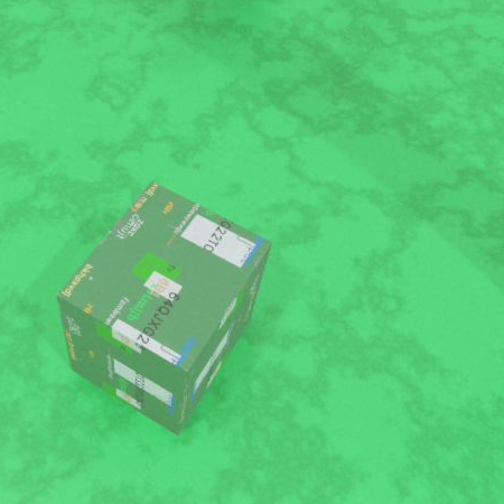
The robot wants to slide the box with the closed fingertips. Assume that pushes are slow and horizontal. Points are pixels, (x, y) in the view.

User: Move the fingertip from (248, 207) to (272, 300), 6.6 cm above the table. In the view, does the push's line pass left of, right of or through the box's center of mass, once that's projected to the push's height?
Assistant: Right of it

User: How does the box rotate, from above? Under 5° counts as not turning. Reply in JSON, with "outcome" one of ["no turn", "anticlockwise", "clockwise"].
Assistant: {"outcome": "clockwise"}
